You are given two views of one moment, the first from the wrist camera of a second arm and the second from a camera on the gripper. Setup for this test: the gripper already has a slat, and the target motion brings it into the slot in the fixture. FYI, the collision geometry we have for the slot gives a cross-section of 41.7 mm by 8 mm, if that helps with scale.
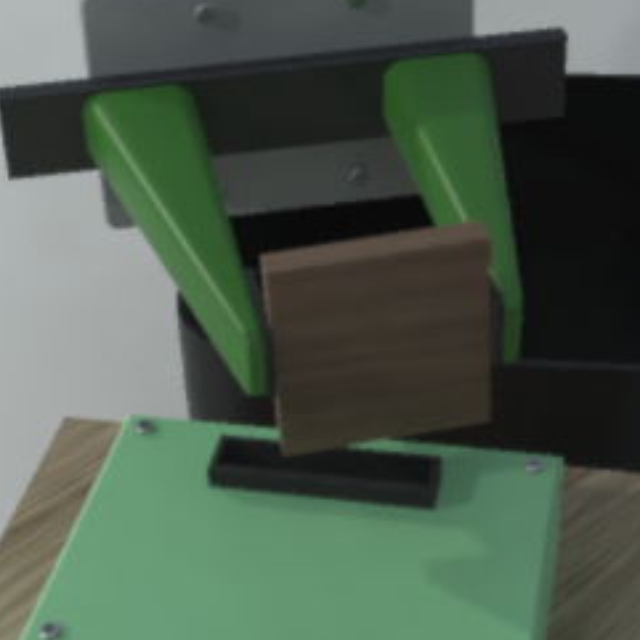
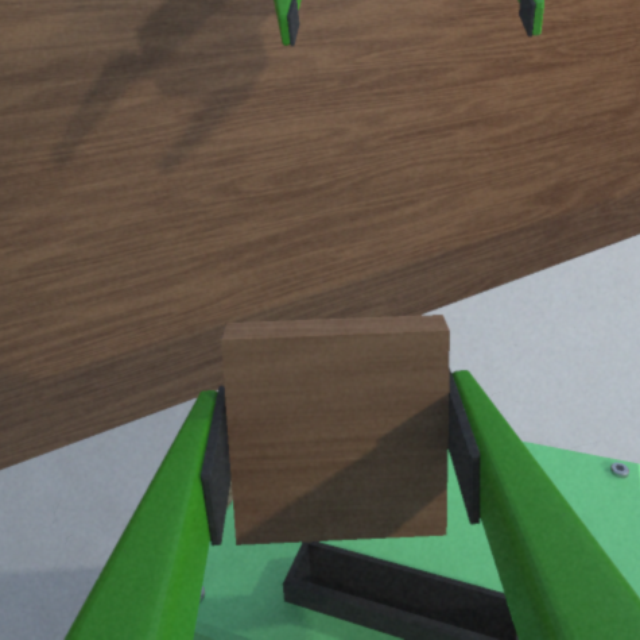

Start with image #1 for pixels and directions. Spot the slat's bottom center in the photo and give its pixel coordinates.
(383, 429)
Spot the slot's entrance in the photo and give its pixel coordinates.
(324, 461)
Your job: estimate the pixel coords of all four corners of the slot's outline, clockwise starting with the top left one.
(226, 438), (433, 459), (427, 485), (216, 463)
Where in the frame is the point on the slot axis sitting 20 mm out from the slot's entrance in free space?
(320, 379)
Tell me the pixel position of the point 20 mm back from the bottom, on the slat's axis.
(380, 347)
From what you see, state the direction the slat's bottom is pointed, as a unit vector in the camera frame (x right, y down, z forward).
[0.07, 0.77, 0.64]
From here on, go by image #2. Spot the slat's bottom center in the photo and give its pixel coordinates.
(341, 529)
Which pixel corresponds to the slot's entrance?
(402, 589)
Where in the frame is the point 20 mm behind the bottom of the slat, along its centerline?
(338, 437)
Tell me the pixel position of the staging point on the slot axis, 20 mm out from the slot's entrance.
(399, 502)
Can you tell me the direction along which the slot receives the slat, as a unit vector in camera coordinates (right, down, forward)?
[0.06, 0.96, 0.27]
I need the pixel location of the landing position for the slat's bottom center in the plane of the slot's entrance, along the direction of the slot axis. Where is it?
(343, 569)
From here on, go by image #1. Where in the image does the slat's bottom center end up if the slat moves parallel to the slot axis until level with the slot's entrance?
(384, 469)
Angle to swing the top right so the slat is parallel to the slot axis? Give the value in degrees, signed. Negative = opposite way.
+1.1
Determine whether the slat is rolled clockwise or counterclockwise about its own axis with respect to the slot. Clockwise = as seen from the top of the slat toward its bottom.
counterclockwise
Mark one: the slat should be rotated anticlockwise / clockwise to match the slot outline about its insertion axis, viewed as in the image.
clockwise
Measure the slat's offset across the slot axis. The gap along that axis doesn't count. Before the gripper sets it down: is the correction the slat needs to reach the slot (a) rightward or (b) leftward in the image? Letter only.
b
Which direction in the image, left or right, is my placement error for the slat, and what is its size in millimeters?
Right, 12 mm
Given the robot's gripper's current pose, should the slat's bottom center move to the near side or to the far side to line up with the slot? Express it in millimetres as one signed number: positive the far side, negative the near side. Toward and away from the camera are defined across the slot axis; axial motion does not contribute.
+3
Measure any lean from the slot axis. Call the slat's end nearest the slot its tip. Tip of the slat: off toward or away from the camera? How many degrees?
Away, 2.8°
